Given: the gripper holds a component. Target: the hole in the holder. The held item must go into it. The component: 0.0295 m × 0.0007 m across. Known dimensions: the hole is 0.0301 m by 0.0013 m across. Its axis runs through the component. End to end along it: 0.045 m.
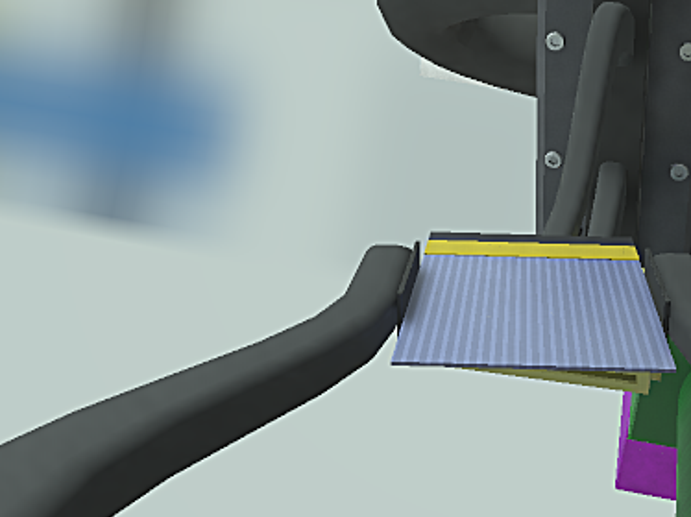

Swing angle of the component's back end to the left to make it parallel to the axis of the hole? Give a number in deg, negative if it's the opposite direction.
8

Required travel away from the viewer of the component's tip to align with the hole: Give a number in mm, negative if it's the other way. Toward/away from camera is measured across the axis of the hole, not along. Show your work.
Tip at [531, 237], hole at [545, 367]
Gap along the axis ≈ 5.6 mm
Pushed straight in, it lands at [539, 217]
Its miss has a component of 138.4 px toward the viewer
Scale that way ≈ 5.09 px/mm
Offset = 138.4 / 5.09 = 27.2 mm
Answer: 27.2

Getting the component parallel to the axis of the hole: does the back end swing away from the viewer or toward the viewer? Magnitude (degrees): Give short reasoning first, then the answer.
Tip at [531, 237]
30 mm back along its center line: [532, 314]
If it were straight, that would be at [478, 365]
The difference has a component of 57.9 px toward the viewer
At about 6.54 px/mm, that's 57.9 / 6.54 = 8.9 mm
Its back end leans asin(8.9 / 30) = 17° that way, so its tip points away from the viewer
Answer: away, 17°

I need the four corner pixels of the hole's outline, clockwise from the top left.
[457, 352], [636, 376], [636, 383], [457, 358]

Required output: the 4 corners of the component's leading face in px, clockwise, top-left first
[434, 231], [628, 237], [628, 242], [434, 236]

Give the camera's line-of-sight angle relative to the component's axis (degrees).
18°

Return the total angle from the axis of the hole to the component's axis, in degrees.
19°
